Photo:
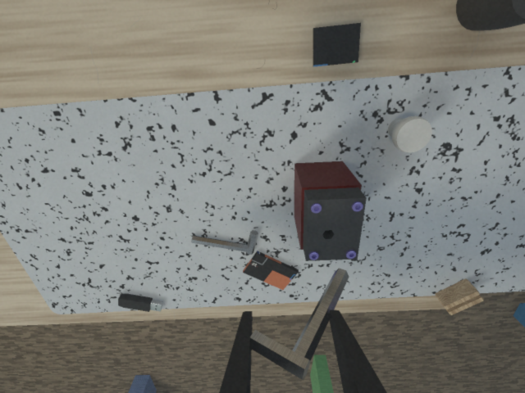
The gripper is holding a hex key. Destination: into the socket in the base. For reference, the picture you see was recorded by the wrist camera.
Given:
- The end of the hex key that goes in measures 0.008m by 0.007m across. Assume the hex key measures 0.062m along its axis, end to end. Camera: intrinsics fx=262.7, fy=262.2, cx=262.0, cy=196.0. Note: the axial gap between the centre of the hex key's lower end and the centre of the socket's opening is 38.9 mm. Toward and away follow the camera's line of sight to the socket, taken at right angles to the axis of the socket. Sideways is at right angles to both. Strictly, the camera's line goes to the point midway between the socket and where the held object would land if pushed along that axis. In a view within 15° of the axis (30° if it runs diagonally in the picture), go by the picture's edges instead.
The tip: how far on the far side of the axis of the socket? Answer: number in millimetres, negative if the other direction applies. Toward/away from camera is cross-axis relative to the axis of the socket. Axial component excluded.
-2
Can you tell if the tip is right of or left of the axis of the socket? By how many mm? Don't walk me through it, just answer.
0 mm
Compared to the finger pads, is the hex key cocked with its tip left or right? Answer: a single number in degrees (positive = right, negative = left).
+32
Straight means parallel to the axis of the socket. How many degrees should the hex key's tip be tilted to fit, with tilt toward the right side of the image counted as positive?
-29°
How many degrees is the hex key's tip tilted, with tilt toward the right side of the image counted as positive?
29°
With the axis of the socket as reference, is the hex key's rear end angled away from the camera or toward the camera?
toward
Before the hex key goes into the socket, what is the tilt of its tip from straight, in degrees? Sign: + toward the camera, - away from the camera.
-14°
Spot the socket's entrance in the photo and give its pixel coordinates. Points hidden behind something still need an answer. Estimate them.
(328, 234)
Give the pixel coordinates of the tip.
(342, 273)
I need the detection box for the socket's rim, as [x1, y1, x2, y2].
[322, 230, 334, 239]
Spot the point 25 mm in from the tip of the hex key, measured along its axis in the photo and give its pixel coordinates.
(326, 304)
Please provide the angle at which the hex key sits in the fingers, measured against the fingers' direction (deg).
32
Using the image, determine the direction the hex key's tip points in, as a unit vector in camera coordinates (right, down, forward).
[0.53, -0.38, 0.76]
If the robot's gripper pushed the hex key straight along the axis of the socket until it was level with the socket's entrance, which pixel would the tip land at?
(327, 232)
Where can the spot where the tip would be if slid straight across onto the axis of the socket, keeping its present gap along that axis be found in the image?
(343, 275)
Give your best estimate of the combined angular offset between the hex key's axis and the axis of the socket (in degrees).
32
